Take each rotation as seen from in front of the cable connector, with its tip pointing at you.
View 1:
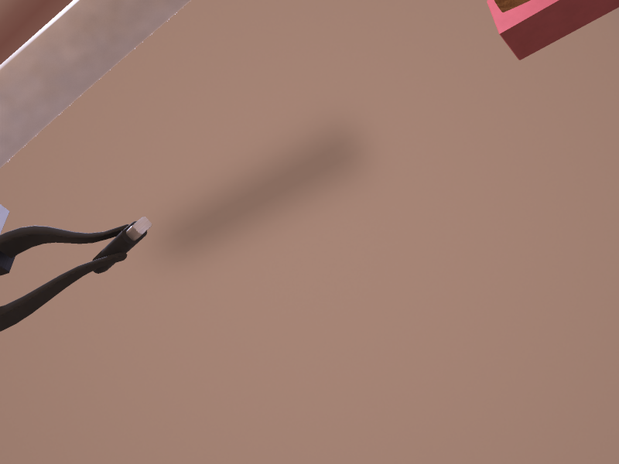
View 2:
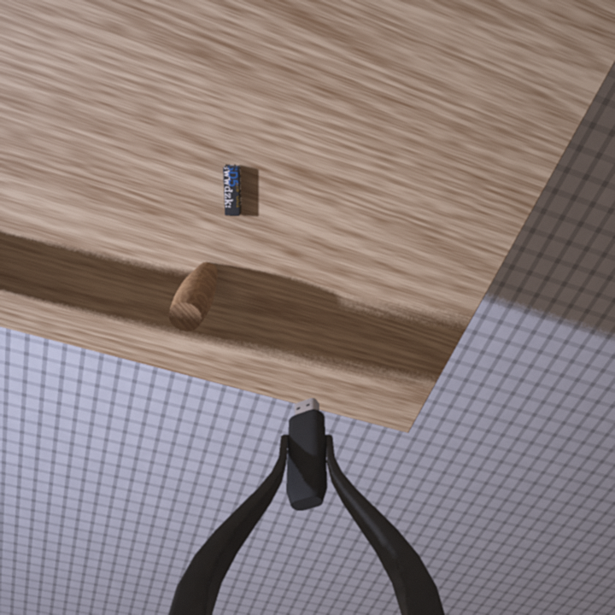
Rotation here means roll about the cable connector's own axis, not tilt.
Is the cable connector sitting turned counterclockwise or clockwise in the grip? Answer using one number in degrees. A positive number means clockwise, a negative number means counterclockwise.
28
